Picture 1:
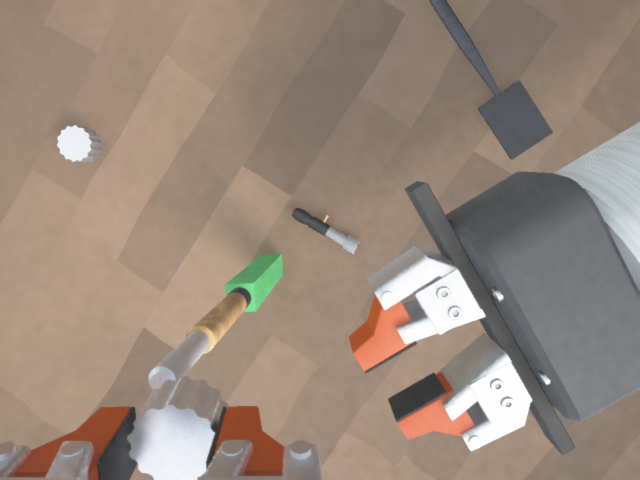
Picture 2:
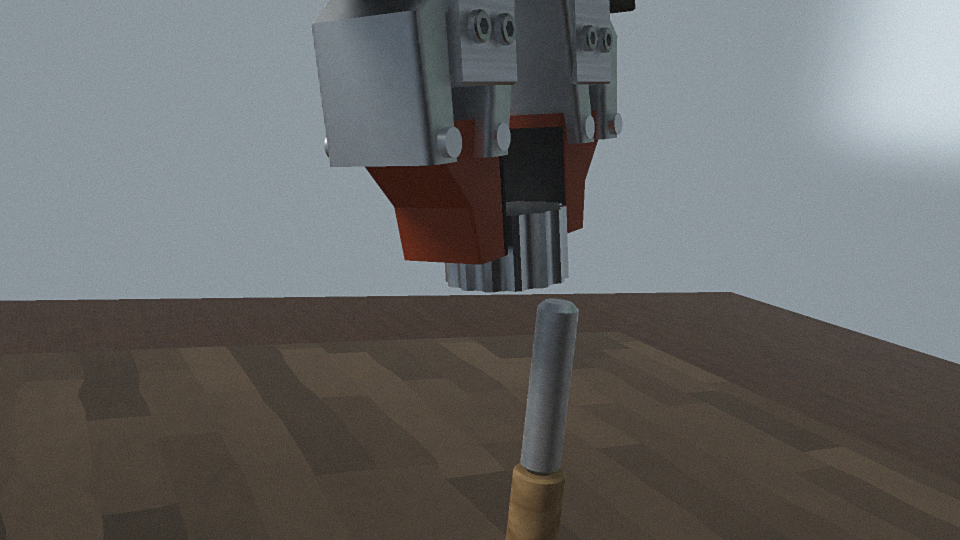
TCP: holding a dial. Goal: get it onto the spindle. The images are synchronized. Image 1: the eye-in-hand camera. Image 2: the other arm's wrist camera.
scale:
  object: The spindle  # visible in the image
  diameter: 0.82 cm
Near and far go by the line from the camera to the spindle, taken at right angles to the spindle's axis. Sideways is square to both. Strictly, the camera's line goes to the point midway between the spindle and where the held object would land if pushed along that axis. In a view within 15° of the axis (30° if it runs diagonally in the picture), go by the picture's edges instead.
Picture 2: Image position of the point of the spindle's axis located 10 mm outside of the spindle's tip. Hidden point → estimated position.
[564, 252]
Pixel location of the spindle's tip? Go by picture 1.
[160, 381]
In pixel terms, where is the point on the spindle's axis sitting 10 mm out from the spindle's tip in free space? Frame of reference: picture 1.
[145, 397]
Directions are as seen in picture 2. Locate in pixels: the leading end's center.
[507, 279]
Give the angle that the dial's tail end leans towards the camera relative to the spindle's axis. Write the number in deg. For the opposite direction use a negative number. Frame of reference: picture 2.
1
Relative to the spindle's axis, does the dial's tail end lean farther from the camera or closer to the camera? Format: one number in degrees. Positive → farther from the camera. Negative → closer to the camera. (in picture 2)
-1
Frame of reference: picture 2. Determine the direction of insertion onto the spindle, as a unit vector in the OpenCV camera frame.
[-0.09, 0.98, 0.18]
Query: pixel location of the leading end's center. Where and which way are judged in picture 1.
[187, 413]
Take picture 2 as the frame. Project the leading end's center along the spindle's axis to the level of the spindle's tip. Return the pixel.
[504, 301]
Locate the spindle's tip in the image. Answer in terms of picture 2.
[558, 301]
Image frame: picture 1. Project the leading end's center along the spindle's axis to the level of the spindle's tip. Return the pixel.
[193, 406]
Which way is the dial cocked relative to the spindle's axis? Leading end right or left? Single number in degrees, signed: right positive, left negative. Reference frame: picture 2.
8
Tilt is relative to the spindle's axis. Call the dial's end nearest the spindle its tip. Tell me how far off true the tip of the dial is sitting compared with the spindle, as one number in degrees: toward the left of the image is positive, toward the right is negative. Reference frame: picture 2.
-8°
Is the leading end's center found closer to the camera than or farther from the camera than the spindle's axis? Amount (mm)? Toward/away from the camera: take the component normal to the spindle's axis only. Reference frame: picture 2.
5.6 mm closer
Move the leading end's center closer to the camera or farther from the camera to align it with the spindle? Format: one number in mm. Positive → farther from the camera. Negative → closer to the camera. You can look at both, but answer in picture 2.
5.6
